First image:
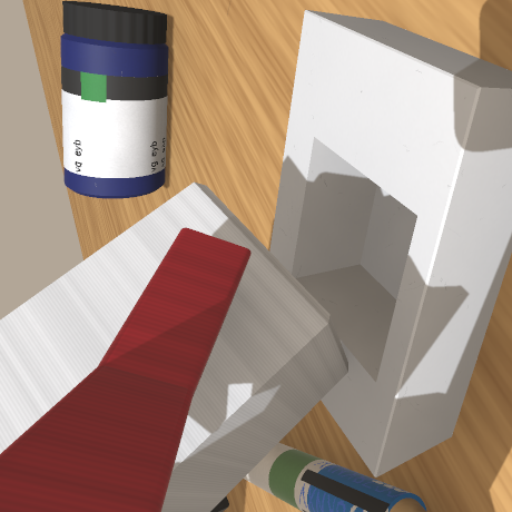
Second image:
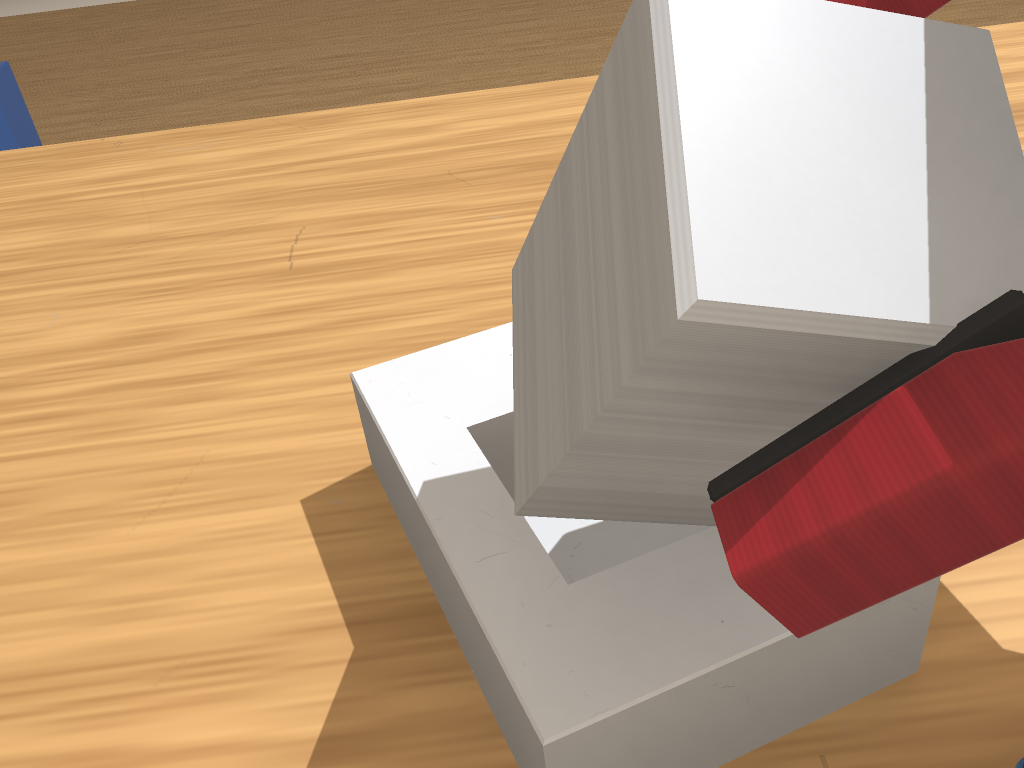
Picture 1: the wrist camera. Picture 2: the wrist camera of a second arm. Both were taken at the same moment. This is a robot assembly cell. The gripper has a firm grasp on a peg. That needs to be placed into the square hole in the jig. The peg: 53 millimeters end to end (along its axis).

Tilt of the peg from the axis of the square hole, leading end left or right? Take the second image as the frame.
left
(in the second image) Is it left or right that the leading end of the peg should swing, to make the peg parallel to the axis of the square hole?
right
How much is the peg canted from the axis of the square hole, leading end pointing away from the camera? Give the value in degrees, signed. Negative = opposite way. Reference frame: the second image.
29
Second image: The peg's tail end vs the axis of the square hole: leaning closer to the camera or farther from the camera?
closer
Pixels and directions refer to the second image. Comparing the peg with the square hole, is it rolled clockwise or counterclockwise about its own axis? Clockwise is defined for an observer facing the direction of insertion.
clockwise
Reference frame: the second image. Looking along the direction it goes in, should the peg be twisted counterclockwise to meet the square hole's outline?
Yes.
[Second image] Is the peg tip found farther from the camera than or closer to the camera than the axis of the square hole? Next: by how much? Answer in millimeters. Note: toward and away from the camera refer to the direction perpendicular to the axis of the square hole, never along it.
2.9 mm closer
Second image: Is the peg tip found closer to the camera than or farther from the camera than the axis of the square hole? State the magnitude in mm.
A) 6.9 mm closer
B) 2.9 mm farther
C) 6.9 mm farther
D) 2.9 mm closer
D
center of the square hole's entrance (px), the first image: (343, 252)
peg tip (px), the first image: (283, 280)
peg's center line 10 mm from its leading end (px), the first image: (236, 320)
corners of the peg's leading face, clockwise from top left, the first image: (206, 185), (330, 314), (348, 361), (250, 257)
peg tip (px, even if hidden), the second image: (636, 399)
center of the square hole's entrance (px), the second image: (625, 456)
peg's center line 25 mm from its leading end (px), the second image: (716, 310)
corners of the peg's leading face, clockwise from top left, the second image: (518, 282), (735, 305), (760, 522), (521, 509)
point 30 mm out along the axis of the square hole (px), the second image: (618, 267)
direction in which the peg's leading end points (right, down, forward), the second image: [-0.22, 0.39, 0.89]
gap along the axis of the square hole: 12.1 mm
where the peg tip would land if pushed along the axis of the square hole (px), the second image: (638, 470)
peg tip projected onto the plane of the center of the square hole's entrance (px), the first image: (340, 268)
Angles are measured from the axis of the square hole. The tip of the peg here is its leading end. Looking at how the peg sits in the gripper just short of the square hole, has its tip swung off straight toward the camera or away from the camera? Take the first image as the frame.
Its tip has swung 18° toward the camera.
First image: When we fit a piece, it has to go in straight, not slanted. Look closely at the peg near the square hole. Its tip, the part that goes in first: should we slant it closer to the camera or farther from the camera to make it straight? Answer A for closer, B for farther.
B
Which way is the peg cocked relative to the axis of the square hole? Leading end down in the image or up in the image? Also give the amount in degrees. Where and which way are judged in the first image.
30° up
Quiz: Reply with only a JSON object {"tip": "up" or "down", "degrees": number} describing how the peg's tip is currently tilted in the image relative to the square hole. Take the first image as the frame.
{"tip": "up", "degrees": 30}
